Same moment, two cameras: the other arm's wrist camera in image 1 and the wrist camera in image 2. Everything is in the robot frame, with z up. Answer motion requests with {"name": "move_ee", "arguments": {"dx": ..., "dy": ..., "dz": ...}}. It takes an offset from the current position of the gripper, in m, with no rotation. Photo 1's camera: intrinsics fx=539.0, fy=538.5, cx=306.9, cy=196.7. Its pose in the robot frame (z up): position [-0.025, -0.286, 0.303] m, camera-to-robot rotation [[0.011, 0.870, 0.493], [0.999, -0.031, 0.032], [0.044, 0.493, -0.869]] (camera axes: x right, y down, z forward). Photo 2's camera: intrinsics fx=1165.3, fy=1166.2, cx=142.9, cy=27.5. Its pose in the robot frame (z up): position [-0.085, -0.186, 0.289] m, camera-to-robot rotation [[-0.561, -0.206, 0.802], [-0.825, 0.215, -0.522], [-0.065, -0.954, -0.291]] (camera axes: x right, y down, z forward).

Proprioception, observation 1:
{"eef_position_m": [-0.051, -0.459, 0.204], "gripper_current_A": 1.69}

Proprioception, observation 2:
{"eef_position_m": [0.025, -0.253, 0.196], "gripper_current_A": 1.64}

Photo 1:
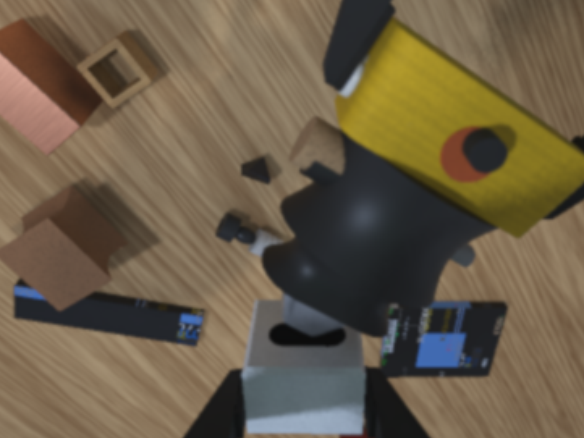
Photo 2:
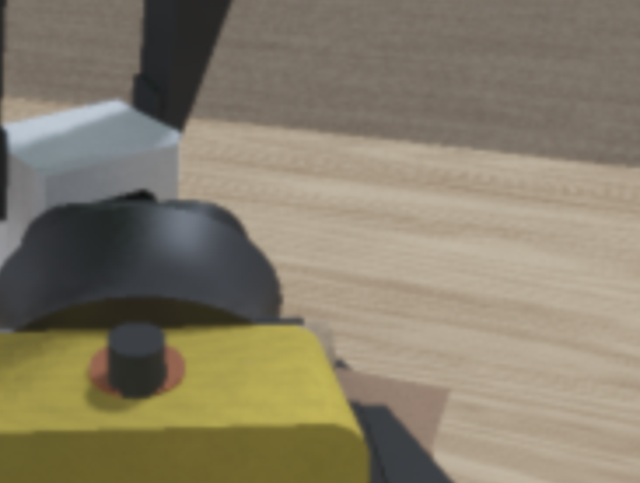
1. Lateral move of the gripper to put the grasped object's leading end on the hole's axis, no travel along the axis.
{"name": "move_ee", "arguments": {"dx": 0.000, "dy": 0.002, "dz": -0.001}}
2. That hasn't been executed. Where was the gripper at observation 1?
[-0.051, -0.459, 0.204]
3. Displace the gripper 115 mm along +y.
{"name": "move_ee", "arguments": {"dx": 0.000, "dy": 0.115, "dz": 0.000}}
